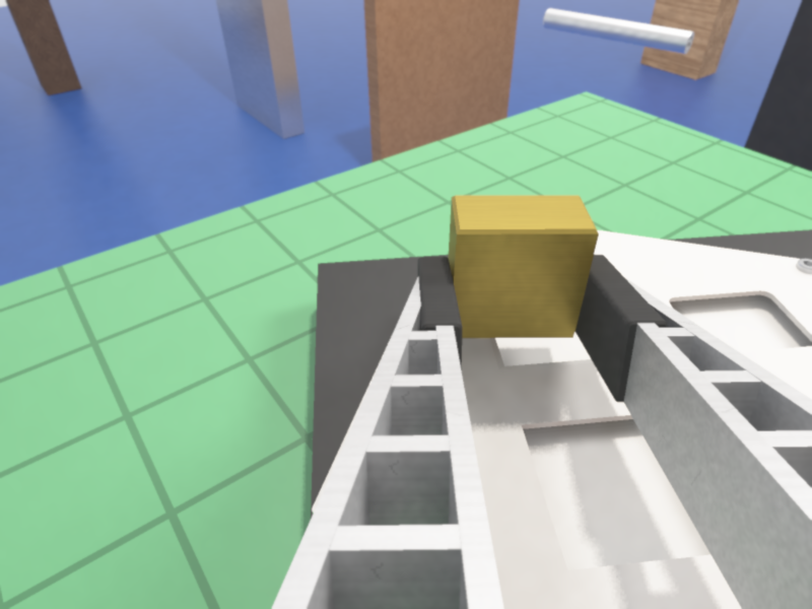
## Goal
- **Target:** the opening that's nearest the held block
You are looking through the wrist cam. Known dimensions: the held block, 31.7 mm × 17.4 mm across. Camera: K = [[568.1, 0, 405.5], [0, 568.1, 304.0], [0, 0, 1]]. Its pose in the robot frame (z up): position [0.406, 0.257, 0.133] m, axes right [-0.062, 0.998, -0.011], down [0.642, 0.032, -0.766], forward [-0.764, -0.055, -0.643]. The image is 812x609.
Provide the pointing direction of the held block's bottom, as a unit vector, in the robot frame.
[0.02, -0.01, -1.00]
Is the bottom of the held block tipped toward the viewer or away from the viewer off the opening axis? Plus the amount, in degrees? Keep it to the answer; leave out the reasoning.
toward, 1.4 degrees
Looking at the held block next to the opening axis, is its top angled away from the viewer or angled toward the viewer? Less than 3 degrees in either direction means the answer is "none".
none
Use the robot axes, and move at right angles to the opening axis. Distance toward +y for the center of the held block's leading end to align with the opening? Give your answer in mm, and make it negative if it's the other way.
14
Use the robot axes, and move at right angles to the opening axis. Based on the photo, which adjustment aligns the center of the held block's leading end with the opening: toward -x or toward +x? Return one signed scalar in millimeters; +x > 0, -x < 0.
-2
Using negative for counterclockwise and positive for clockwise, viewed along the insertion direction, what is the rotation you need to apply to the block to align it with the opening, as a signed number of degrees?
-5.6°
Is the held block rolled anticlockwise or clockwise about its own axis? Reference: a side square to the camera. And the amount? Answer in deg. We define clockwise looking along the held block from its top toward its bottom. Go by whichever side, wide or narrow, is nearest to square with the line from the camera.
anticlockwise, 13.3 degrees
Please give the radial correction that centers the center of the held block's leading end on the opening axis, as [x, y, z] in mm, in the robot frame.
[-2.3, 14.4, 0.0]
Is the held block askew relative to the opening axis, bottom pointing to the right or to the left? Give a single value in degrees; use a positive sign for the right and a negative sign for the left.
-0.2
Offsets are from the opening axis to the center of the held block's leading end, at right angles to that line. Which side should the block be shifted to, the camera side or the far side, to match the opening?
The far side, 5 mm.
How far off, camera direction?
5 mm too close to the camera.
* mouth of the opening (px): (555,335)
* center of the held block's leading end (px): (506,318)
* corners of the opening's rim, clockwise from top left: (489,317), (600,309), (625,354), (505,364)
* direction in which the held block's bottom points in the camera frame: [0.00, 0.78, 0.63]
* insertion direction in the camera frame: [0.01, 0.77, 0.64]
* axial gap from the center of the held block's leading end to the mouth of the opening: 8 mm
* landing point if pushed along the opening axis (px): (503,338)
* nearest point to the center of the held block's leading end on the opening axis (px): (559,314)
